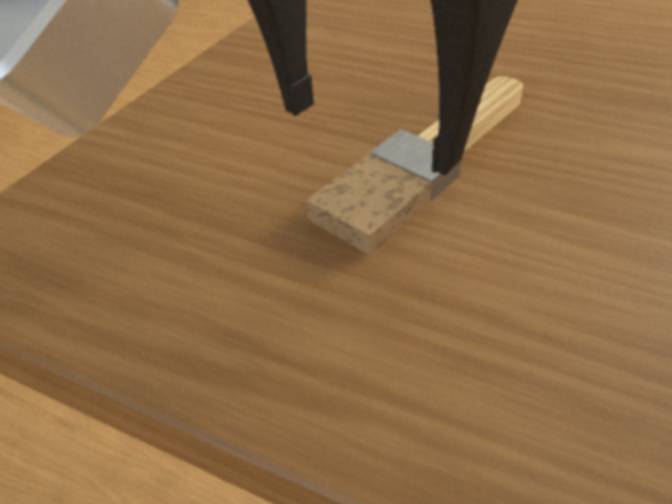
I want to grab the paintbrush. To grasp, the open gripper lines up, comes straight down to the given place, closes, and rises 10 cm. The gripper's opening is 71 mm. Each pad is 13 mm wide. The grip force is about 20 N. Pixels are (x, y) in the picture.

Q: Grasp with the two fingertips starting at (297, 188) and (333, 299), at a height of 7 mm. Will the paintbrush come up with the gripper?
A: No.
